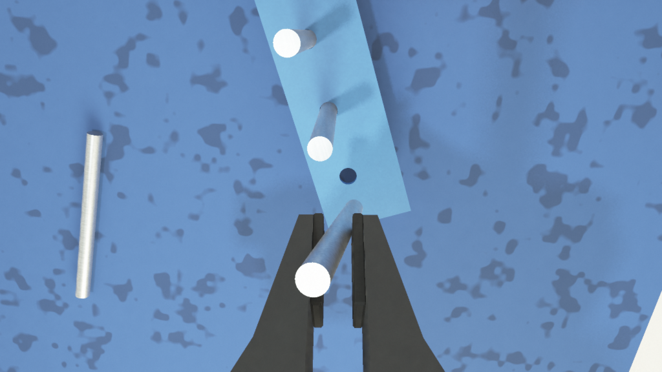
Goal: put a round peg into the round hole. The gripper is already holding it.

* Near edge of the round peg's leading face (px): (353, 199)

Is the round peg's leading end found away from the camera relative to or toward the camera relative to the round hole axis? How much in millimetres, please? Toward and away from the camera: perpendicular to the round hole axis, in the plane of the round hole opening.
Away, 5.0 mm

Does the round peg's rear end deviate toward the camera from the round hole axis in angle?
Yes

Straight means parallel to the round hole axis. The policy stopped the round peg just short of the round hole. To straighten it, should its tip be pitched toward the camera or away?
Its tip should be pitched toward the camera.

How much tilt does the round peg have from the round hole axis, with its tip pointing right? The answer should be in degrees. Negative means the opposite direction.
6
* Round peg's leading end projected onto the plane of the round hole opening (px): (353, 191)
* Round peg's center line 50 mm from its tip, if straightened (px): (358, 310)
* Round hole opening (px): (348, 176)
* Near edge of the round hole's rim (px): (347, 167)
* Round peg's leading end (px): (353, 208)
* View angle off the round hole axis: 17°
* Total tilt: 14°
